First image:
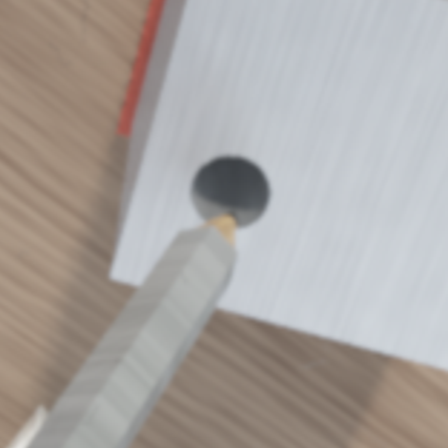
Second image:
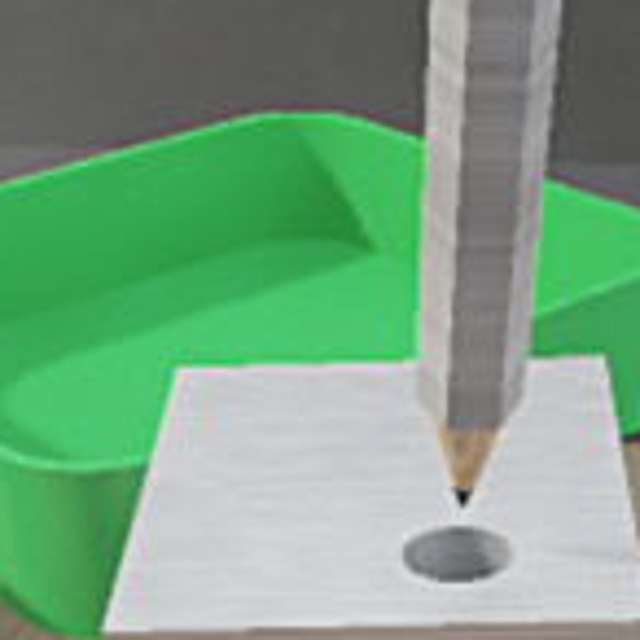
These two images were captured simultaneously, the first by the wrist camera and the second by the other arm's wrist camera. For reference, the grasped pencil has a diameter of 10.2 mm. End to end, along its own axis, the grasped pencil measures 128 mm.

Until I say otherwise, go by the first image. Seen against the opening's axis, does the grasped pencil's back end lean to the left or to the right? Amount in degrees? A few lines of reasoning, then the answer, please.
Leading end at (232, 215)
50 mm back along its center line: (115, 391)
If it were straight, that would be at (226, 407)
The difference has a component of 112.0 px to the left
At about 8.18 px/mm, that's 112.0 / 8.18 = 13.7 mm
Its back end leans asin(13.7 / 50) = 16° that way, so its leading end points to the right
=> Left, 16 degrees

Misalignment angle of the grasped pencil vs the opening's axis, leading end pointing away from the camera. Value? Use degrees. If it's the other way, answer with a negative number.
1

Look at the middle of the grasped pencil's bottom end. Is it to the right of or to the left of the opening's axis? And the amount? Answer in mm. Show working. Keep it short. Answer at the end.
Leading end at (232, 215), opening at (230, 193)
Gap along the axis ≈ 5.5 mm
Pushed straight in, it lands at (233, 197)
Its miss has a component of 3.1 px to the right
Scale that way ≈ 6.79 px/mm
Offset = 3.1 / 6.79 = 0.5 mm
=> Right, 0.5 mm
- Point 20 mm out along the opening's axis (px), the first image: (228, 259)
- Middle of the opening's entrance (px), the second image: (458, 553)
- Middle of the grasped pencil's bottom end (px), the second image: (462, 504)
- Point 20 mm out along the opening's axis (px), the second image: (454, 373)
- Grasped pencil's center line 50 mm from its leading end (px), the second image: (493, 44)
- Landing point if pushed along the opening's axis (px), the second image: (463, 550)

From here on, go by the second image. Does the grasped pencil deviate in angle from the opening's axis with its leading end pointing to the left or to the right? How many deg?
Left, 4 degrees
